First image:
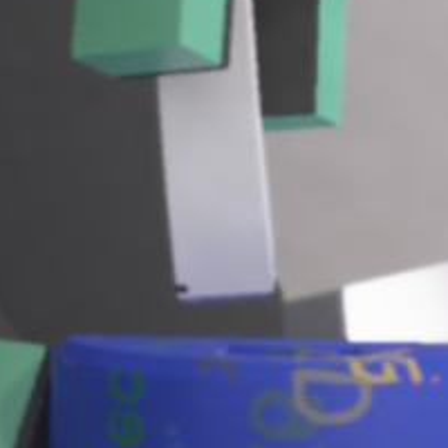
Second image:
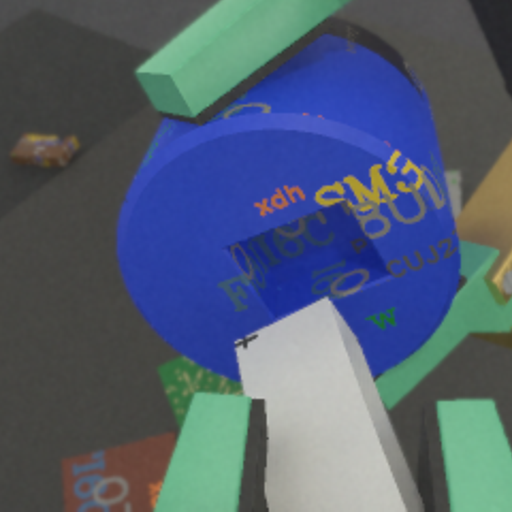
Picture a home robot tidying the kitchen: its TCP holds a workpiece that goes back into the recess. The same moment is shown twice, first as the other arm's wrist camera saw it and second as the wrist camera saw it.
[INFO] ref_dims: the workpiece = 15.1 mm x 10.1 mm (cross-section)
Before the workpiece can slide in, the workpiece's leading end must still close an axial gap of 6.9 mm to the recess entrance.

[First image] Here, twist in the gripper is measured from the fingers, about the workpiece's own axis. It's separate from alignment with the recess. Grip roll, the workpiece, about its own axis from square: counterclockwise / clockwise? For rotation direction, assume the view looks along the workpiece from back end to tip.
Counterclockwise
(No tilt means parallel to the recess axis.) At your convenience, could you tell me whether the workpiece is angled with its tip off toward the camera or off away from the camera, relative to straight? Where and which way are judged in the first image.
Away
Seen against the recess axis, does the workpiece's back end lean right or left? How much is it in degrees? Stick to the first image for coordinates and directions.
7° left
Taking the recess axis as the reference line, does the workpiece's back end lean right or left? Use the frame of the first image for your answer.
Left
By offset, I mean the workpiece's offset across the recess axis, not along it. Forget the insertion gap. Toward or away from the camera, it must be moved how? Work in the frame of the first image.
Toward the camera
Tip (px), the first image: (231, 288)
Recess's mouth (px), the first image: (292, 350)
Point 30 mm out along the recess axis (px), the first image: (294, 86)
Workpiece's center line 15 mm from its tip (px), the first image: (218, 160)
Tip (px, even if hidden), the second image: (296, 338)
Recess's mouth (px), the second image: (308, 264)
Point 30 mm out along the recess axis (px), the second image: (298, 412)
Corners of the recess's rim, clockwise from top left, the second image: (225, 249), (345, 202), (390, 276), (274, 319)
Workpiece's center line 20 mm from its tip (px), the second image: (325, 439)
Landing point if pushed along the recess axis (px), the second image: (298, 309)
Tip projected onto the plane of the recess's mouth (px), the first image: (230, 346)
